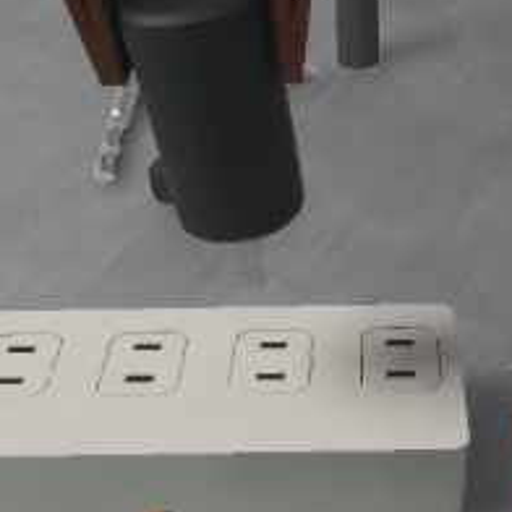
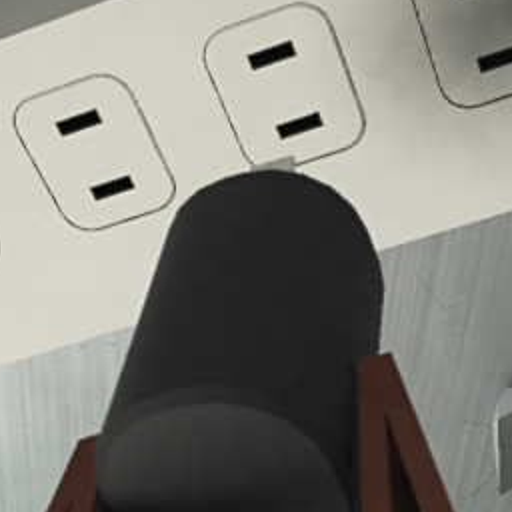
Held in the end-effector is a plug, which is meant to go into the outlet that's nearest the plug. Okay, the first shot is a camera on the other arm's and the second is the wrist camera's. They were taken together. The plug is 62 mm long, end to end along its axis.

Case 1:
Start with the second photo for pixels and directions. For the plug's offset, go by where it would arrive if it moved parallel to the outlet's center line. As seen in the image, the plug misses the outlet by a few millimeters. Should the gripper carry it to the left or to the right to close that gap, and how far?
To the left, 1.2 mm
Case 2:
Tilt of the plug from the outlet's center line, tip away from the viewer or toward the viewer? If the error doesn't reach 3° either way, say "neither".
neither
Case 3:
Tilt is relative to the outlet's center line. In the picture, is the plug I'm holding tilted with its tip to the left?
No
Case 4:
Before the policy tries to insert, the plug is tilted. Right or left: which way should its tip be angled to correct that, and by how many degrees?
Left, 5 degrees
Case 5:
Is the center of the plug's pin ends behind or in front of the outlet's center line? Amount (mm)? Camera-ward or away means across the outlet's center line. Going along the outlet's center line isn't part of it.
Behind, 2.9 mm
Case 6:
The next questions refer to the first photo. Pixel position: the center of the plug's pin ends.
(258,271)
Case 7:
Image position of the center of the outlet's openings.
(271,360)
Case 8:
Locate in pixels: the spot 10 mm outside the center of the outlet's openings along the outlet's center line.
(268,330)
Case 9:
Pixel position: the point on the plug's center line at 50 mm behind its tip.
(206,50)
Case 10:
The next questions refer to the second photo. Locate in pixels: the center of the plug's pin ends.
(289,201)
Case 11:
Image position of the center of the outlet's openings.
(285,91)
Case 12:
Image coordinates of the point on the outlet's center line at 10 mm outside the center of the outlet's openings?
(284,119)
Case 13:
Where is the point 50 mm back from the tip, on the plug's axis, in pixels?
(242,432)
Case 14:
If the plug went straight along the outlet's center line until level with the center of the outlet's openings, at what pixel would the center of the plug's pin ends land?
(293,108)
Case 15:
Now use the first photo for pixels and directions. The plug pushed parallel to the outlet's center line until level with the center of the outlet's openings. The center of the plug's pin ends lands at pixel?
(271,368)
